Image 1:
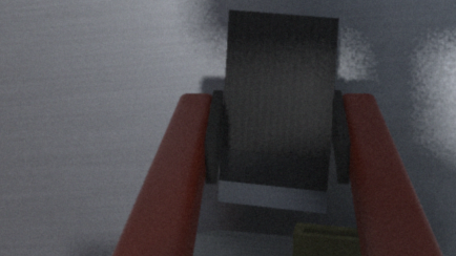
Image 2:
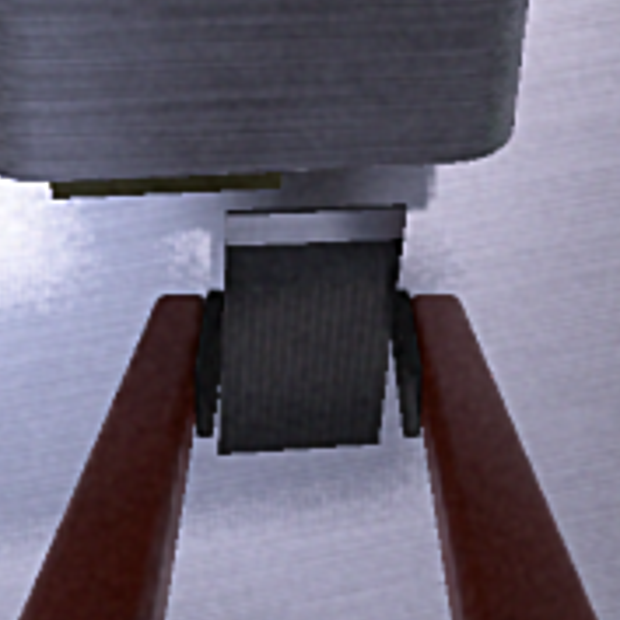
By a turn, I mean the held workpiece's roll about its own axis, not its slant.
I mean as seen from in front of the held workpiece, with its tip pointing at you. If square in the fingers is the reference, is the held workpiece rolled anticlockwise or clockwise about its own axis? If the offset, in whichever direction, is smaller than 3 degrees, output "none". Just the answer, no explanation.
Anticlockwise
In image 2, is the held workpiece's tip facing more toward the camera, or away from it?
Toward
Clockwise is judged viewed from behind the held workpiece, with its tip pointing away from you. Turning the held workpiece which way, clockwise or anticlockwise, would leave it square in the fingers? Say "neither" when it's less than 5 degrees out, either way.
Anticlockwise
